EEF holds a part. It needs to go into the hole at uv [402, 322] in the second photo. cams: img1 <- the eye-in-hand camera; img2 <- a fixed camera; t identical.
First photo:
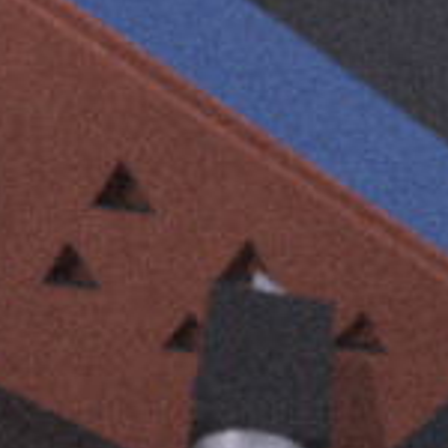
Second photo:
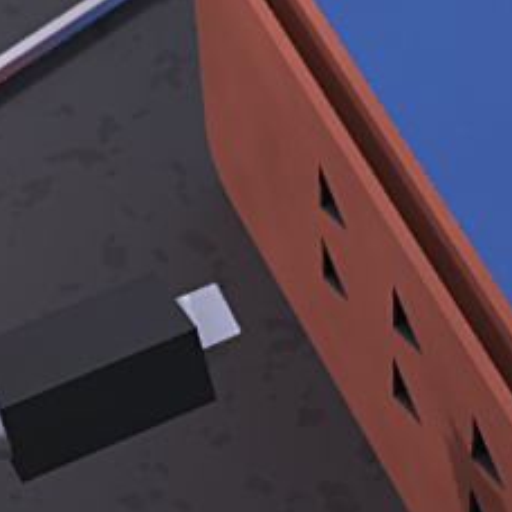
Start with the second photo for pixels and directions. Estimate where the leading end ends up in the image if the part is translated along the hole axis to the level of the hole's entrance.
(391, 248)

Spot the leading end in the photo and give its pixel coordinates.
(228, 316)

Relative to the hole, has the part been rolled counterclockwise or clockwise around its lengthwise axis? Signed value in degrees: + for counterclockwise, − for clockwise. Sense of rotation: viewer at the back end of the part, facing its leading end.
24.8

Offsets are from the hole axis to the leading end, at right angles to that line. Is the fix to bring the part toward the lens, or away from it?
Away from the lens, 11 mm.

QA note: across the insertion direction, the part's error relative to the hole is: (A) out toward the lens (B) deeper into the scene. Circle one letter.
A

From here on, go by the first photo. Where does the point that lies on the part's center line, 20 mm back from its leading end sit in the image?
(261, 377)

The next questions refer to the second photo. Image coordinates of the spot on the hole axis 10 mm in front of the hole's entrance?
(346, 346)

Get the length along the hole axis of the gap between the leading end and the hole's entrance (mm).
28

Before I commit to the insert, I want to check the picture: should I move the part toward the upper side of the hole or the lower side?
Move it toward the lower side in the picture.

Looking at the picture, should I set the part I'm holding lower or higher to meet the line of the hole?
lower

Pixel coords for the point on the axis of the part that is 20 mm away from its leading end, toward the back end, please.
(107, 367)

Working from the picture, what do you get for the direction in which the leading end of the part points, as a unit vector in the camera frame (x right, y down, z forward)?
[0.89, -0.34, 0.30]

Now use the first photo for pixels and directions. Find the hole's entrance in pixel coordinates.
(246, 269)

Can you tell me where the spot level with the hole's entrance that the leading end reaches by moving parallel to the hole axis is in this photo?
(275, 201)

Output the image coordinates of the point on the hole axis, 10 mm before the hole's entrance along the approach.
(243, 302)

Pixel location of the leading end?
(267, 296)
